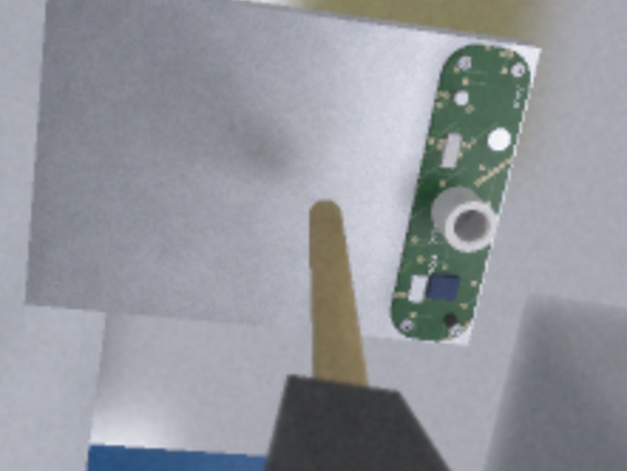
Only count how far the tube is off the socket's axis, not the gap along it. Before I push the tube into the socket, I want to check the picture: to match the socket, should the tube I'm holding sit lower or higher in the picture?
lower
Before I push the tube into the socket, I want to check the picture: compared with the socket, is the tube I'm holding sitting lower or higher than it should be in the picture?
higher
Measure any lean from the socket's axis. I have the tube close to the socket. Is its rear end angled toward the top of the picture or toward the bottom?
Top
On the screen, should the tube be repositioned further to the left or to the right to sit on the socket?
It should be repositioned further to the right.
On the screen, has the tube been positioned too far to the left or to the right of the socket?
It has been positioned too far to the left.
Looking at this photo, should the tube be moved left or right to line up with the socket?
It should be moved right.
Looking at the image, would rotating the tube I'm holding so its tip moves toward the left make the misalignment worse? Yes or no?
No
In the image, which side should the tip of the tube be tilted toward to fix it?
Left
